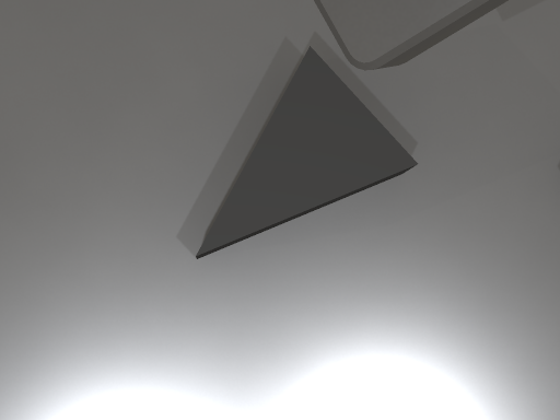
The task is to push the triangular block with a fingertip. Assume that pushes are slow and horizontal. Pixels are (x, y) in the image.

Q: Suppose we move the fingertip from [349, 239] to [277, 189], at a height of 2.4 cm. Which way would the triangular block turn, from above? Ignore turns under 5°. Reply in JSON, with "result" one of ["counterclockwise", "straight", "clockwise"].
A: {"result": "clockwise"}

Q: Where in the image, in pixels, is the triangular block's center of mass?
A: [304, 160]

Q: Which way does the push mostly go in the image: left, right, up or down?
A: left
